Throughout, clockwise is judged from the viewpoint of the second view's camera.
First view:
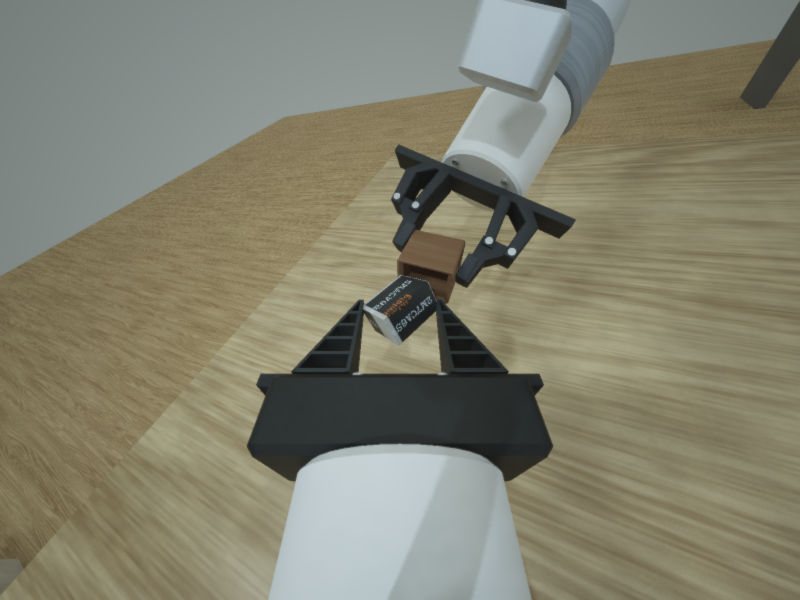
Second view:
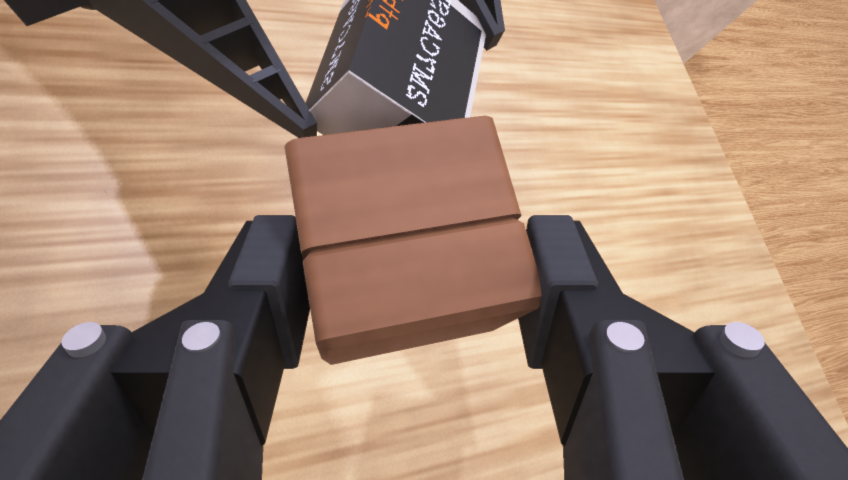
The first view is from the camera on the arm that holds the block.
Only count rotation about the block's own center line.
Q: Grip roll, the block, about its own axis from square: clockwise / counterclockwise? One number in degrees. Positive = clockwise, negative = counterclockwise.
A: 35
